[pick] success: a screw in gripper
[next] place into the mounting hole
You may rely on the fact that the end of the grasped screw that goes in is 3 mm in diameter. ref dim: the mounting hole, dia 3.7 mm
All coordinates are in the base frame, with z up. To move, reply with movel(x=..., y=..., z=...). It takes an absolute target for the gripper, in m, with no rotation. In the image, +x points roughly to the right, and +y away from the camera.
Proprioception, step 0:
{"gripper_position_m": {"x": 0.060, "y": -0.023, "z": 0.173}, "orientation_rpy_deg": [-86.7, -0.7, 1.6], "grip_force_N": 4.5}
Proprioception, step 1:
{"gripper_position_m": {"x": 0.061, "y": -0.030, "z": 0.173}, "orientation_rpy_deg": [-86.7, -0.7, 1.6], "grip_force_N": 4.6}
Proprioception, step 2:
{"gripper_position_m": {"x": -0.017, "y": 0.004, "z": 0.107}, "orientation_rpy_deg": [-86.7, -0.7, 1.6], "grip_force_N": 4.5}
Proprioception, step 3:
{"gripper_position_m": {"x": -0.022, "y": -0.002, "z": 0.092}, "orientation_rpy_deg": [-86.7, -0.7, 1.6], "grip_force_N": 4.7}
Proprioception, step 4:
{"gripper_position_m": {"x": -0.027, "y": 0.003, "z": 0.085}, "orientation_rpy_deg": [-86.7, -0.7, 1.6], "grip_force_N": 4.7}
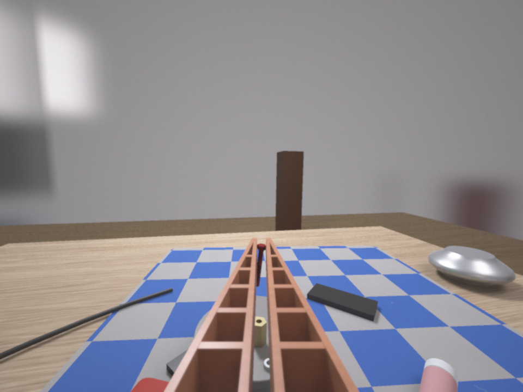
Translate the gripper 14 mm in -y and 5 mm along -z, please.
movel(x=-0.027, y=-0.011, z=0.080)

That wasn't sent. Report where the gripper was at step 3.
{"x": -0.022, "y": -0.002, "z": 0.092}

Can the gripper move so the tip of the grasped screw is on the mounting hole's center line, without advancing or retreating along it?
movel(x=-0.026, y=0.004, z=0.085)
